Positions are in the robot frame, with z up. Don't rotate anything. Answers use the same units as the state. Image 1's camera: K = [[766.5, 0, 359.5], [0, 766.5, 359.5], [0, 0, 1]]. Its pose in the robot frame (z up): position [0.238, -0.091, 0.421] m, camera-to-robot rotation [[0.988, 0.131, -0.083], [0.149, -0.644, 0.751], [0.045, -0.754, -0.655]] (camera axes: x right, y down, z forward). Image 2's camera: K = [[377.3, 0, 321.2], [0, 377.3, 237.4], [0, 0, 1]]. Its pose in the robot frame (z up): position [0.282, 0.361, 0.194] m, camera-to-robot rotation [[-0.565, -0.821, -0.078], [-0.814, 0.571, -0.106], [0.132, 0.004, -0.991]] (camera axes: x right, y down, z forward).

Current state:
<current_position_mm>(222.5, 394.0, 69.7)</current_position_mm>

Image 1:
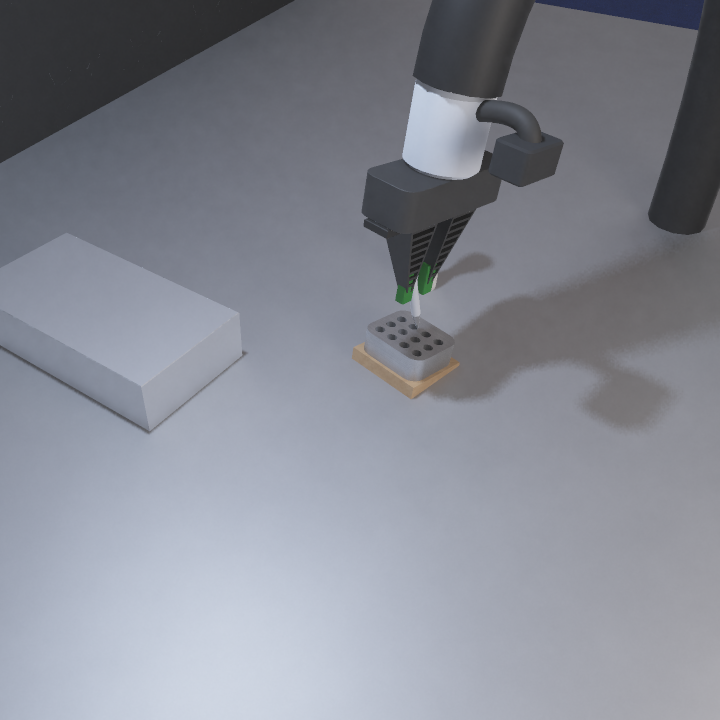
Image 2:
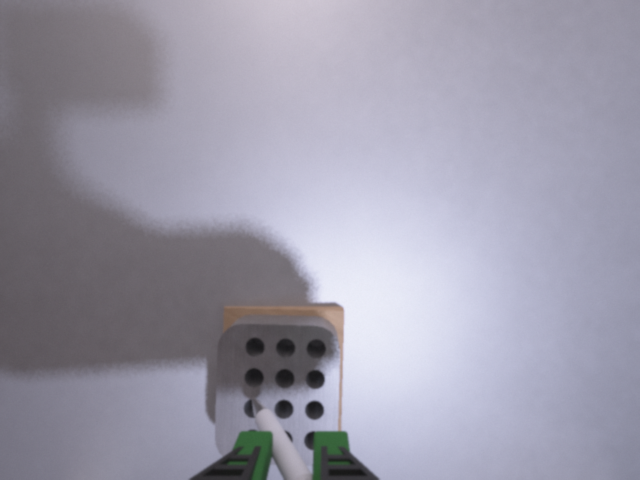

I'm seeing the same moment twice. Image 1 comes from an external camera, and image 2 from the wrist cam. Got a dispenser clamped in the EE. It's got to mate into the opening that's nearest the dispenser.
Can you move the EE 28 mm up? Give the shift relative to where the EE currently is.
(0.0, 0.0, 28.0)
